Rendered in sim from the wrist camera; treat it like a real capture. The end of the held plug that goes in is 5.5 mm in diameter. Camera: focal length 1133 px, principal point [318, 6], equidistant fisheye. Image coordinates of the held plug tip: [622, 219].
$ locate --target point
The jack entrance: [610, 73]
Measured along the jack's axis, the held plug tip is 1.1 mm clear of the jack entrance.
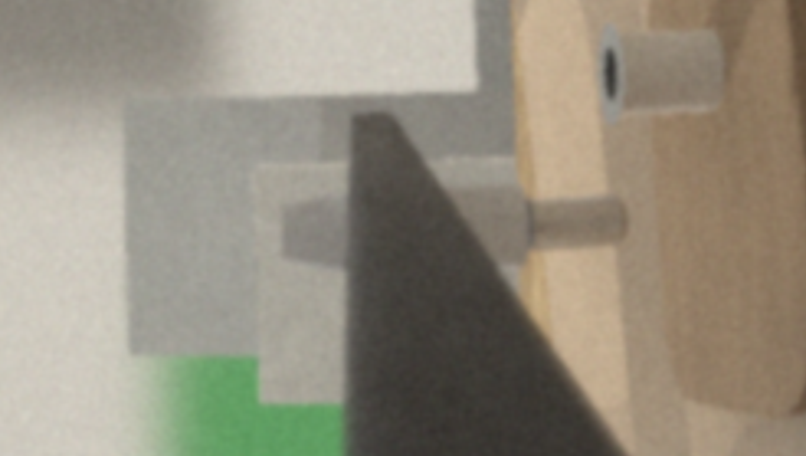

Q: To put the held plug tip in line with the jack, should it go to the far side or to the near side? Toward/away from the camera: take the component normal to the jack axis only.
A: Far side
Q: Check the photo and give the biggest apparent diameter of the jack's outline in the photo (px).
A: 55
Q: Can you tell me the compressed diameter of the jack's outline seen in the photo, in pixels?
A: 14
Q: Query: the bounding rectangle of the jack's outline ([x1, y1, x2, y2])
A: [604, 46, 618, 101]
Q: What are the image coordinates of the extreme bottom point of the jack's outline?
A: [612, 101]
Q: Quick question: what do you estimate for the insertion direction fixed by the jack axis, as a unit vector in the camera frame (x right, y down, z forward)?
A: [1.00, -0.02, 0.00]
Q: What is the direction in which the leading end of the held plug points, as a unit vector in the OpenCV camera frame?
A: [1.00, -0.02, 0.00]
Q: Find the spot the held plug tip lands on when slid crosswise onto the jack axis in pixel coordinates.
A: [601, 74]
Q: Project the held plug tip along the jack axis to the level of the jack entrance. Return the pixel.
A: [632, 219]
